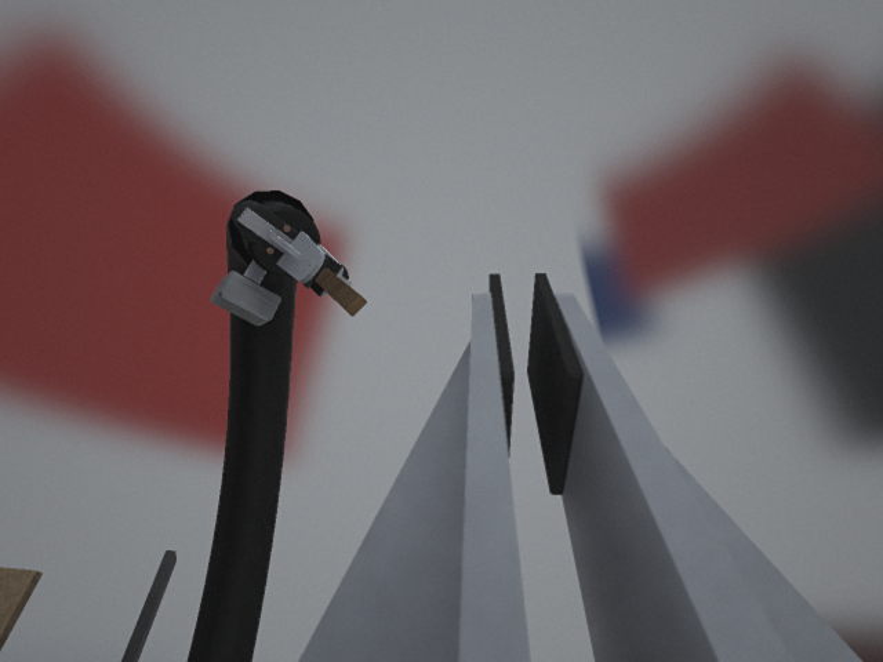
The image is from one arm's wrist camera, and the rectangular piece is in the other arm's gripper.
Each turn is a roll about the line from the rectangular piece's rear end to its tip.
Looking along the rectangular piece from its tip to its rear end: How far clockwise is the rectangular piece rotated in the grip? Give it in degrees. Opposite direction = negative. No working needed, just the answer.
9
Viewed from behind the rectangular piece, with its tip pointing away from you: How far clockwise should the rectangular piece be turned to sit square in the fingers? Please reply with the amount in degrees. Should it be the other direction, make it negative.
9
